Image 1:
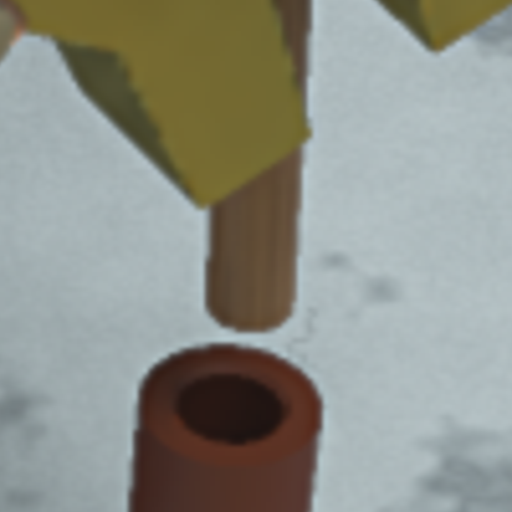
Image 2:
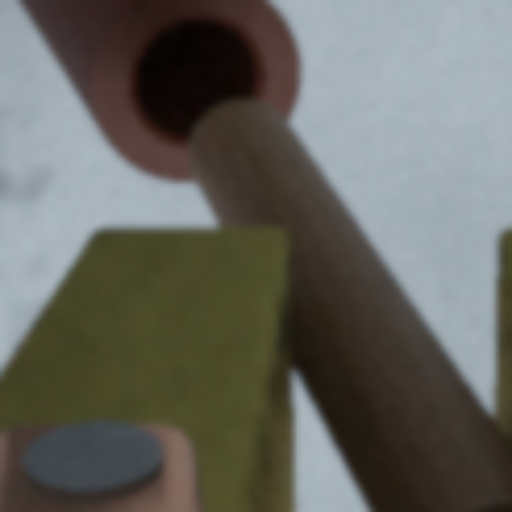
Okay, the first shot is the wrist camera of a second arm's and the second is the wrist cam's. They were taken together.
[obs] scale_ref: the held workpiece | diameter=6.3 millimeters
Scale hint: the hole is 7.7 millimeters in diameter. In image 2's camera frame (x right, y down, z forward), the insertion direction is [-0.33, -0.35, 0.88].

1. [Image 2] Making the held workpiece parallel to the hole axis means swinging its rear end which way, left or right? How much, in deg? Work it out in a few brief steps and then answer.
Tip at (242, 151)
30 mm back along its center line: (386, 390)
If it were straight, that would be at (425, 383)
The difference has a component of 39.1 px left
At about 21.83 px/mm, that's 39.1 / 21.83 = 1.8 mm
Its rear end leans asin(1.8 / 30) = 3° that way, so its tip points right
So: 3° right
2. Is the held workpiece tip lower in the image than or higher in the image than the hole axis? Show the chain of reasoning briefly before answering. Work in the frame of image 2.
Tip at (242, 151), hole at (197, 81)
Gap along the axis ≈ 9.9 mm
Pushed straight in, it lands at (198, 96)
Its miss has a component of 14.9 px toward the bottom of the picture
Scale that way ≈ 15.5 px/mm
Offset = 14.9 / 15.5 = 1.0 mm
So: Lower
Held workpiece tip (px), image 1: (249, 303)
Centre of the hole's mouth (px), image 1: (230, 404)
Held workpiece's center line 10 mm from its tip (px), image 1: (255, 191)
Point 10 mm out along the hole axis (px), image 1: (242, 294)
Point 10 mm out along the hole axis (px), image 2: (241, 136)
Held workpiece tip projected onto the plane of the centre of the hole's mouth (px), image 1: (238, 412)
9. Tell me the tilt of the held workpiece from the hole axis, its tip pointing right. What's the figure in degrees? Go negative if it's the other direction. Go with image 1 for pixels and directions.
3
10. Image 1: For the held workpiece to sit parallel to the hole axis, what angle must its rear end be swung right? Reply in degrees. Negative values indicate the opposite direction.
3
